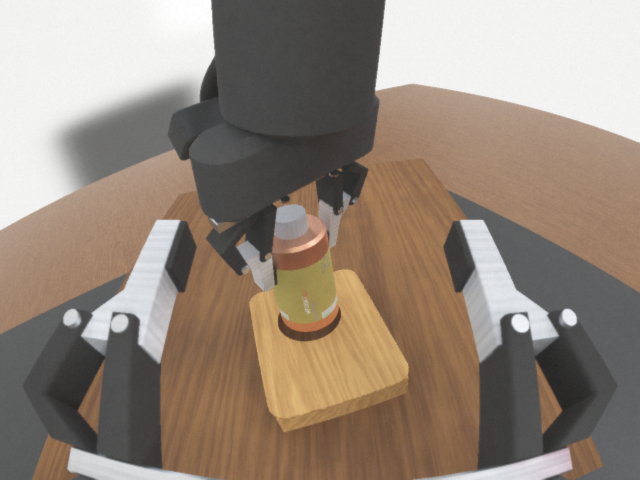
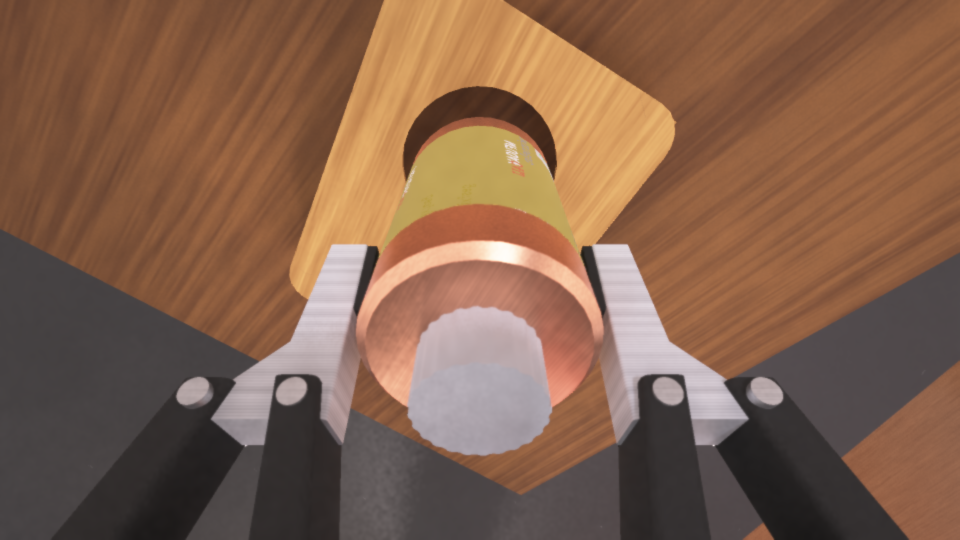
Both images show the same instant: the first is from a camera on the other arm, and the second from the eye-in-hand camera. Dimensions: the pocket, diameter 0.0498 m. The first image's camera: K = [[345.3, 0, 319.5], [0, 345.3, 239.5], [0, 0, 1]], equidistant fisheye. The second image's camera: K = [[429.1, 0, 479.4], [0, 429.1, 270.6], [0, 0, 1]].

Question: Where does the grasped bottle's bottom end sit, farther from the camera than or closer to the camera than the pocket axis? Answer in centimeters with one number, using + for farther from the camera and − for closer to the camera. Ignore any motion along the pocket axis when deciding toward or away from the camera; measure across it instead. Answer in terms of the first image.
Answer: -0.2

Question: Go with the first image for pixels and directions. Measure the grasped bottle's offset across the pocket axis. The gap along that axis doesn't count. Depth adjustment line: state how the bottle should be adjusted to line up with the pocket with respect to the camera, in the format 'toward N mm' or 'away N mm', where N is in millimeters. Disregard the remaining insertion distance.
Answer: away 2 mm

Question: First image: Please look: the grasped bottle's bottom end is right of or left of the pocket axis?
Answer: Right

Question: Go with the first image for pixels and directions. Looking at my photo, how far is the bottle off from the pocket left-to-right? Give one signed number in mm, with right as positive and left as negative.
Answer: +2 mm
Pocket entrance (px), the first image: x=308, y=316
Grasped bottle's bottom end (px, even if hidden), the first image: x=310, y=311
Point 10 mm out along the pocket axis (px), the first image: x=306, y=307
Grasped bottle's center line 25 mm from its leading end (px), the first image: x=304, y=287
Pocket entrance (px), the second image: x=479, y=168
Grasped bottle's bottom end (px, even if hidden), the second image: x=480, y=185
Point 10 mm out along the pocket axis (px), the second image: x=479, y=180
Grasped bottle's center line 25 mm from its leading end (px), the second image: x=480, y=223
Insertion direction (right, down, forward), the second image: [0.00, -0.56, 0.83]
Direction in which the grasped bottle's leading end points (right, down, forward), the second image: [0.00, -0.56, 0.83]
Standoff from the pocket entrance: 0.7 cm
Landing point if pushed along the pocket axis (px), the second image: x=480, y=177
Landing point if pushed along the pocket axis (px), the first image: x=311, y=317

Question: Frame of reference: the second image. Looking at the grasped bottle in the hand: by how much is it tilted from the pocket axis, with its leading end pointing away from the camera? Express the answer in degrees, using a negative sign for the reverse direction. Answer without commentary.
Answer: 0
